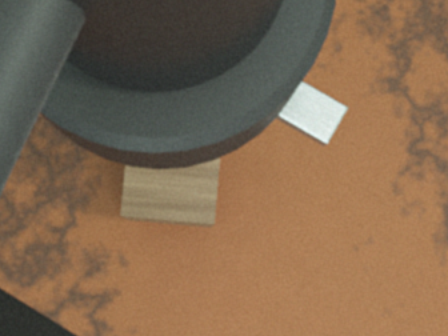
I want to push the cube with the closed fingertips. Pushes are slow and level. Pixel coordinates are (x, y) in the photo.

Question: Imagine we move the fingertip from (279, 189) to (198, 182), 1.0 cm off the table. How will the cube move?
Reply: It slides along with almost no turn.
